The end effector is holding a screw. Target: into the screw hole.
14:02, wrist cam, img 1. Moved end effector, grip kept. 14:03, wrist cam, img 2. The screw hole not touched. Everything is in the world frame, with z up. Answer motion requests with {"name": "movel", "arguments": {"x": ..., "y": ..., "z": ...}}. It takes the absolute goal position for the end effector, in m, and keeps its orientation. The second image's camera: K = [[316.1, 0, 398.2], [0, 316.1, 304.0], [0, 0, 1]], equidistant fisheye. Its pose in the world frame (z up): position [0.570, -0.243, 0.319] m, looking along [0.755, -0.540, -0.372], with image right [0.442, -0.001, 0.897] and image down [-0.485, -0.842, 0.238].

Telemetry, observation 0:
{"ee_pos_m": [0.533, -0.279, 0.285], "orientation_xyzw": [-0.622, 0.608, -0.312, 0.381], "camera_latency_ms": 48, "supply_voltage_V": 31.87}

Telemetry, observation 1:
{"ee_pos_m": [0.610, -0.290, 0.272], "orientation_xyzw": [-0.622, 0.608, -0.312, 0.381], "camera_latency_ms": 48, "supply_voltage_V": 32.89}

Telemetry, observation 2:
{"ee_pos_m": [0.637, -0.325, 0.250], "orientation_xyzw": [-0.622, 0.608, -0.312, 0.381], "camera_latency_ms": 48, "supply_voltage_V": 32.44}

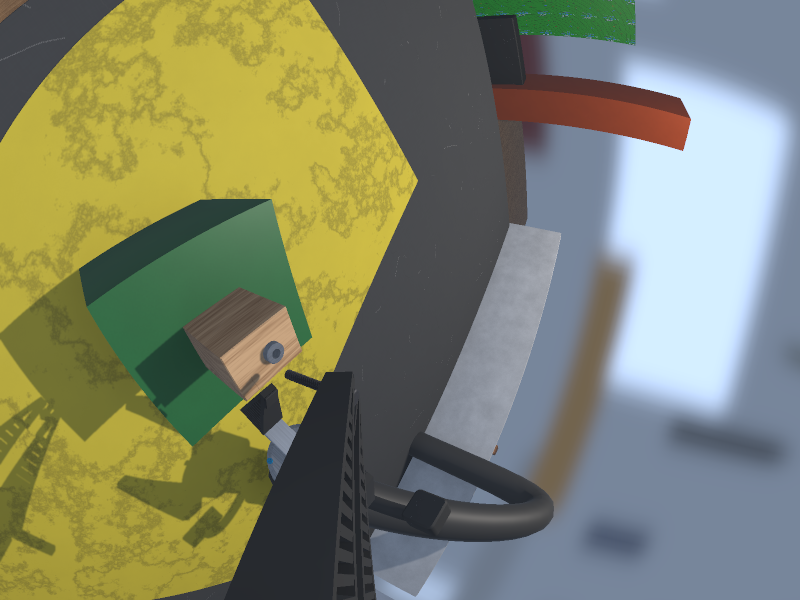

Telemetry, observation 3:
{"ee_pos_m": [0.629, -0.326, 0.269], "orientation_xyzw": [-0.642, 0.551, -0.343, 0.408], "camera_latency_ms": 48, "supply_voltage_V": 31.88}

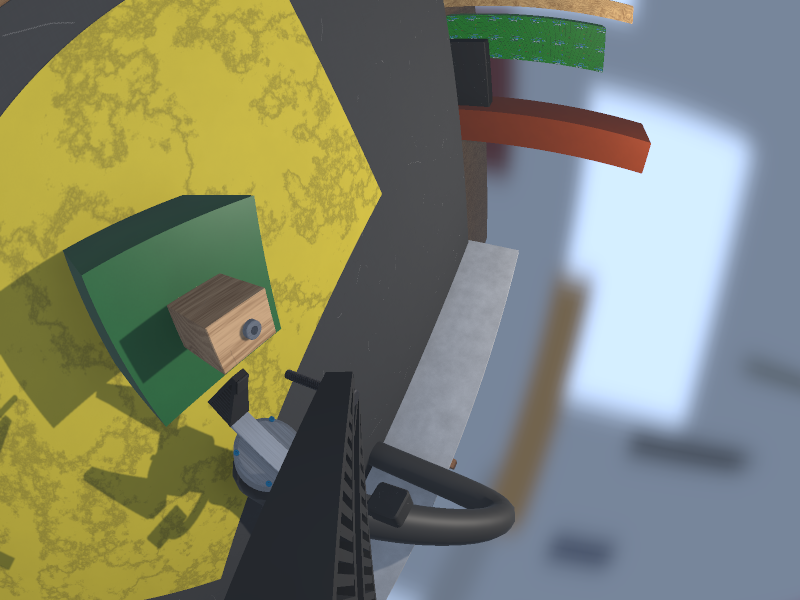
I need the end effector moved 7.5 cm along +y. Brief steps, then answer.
Now at [0.629, -0.326, 0.269]
Move by [0.000, 0.075, 0.000]
x: 0.629 + 0.000 = 0.629
y: -0.326 + 0.075 = -0.251
z: 0.269 + 0.000 = 0.269
Answer: {"name": "movel", "arguments": {"x": 0.629, "y": -0.251, "z": 0.269}}

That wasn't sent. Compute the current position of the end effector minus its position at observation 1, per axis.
[0.019, -0.036, -0.003]
